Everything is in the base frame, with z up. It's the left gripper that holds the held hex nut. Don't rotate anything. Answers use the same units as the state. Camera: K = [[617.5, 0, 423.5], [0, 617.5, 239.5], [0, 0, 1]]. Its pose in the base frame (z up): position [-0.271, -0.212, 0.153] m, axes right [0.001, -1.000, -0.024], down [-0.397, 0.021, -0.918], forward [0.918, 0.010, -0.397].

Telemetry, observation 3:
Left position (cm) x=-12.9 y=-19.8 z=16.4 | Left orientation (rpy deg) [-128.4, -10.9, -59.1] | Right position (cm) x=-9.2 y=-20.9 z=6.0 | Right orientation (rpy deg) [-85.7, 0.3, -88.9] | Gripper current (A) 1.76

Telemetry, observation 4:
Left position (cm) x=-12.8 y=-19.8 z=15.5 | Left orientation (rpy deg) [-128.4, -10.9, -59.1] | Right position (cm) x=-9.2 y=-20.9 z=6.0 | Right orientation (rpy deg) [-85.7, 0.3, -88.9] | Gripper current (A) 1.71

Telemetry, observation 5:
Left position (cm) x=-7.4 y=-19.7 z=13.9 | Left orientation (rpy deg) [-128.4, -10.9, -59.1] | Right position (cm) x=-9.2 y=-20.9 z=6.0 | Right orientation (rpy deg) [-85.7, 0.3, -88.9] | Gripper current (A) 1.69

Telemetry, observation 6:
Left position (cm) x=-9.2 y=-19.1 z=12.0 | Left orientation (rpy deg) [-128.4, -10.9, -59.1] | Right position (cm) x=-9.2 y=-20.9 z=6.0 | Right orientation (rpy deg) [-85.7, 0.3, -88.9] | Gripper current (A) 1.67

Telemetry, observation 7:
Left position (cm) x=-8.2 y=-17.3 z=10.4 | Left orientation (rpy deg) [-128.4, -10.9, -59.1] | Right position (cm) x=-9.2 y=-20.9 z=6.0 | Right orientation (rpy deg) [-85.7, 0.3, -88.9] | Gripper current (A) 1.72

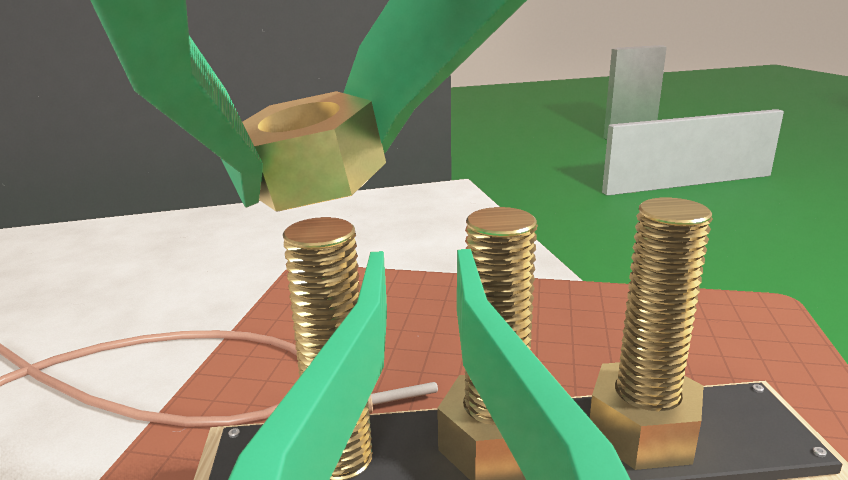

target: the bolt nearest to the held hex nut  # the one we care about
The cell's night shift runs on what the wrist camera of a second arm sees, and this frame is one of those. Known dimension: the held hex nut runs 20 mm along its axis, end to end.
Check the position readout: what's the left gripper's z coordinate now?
10.4 cm

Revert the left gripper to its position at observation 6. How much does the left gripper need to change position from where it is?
x=-1.0 y=-1.8 z=1.6

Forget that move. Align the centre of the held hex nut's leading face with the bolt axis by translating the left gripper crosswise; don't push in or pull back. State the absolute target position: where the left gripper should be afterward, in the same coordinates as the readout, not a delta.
x=-8.4 y=-17.2 z=10.4

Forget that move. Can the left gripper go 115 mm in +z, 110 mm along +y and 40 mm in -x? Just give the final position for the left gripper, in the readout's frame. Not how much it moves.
x=-12.2 y=-6.3 z=21.9
